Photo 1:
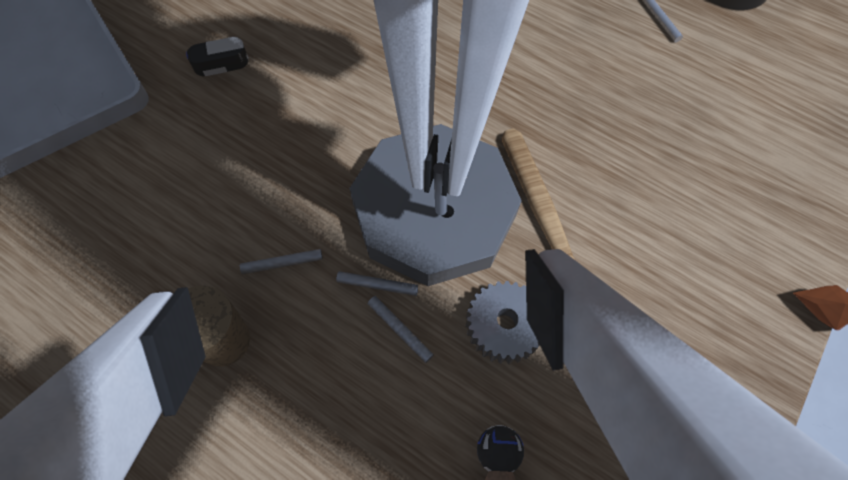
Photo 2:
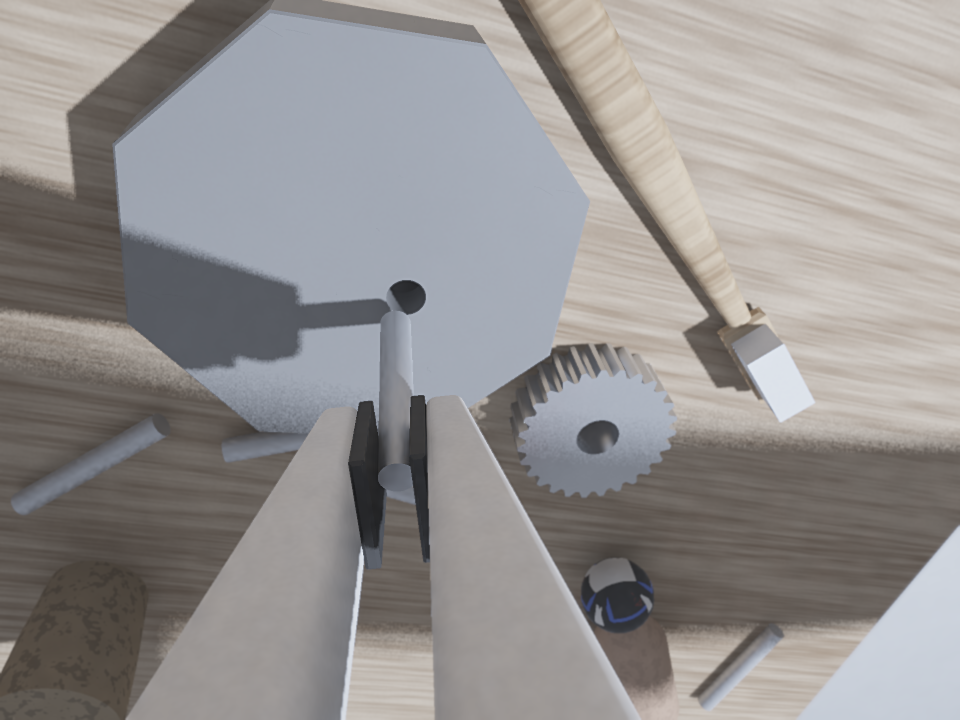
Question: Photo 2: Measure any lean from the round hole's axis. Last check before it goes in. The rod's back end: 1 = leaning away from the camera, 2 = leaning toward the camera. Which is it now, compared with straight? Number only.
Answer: 1
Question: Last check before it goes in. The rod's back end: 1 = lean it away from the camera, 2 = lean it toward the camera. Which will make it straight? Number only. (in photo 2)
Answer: 2
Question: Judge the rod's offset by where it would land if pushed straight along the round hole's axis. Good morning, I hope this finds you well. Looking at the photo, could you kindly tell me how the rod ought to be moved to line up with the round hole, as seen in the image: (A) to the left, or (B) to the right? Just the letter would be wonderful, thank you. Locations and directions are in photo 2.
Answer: B
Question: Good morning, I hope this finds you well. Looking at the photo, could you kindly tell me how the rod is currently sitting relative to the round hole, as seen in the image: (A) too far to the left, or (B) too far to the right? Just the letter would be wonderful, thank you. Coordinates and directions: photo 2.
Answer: A
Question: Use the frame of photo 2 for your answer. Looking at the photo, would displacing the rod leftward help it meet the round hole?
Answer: No
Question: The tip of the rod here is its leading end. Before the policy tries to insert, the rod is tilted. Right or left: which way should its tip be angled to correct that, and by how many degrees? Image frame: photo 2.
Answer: Left, 2 degrees
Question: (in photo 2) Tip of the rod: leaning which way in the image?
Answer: Right
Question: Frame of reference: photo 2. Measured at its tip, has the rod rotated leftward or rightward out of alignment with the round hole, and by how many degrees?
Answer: Rightward, 2°
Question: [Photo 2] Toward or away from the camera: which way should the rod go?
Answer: Toward the camera
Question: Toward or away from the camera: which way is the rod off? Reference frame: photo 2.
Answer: Away from the camera
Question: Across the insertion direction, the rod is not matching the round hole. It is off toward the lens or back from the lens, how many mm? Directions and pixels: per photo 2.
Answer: Back from the lens, 3 mm.
